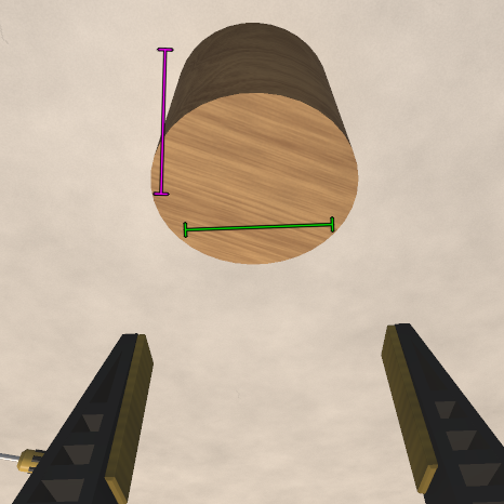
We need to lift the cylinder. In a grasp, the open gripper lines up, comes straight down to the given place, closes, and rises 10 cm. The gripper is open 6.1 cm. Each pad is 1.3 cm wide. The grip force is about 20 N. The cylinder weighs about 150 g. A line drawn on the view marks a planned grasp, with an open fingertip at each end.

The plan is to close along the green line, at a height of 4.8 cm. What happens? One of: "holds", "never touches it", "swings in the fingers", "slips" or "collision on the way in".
slips
